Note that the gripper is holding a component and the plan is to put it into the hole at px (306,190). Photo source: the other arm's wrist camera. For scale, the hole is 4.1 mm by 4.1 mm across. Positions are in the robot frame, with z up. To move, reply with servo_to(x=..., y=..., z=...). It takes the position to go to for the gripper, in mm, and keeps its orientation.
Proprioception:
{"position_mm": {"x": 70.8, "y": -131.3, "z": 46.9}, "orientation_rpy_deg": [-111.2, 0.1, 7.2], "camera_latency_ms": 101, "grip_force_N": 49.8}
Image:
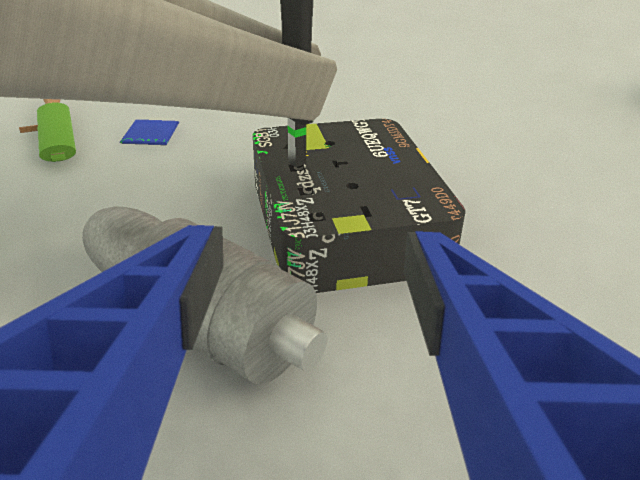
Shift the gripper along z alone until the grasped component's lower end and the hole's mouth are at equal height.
servo_to(x=70.8, y=-131.3, z=41.5)

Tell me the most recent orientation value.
[-111.2, 0.1, 7.2]

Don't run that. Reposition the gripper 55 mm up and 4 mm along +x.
servo_to(x=74.8, y=-131.3, z=101.9)
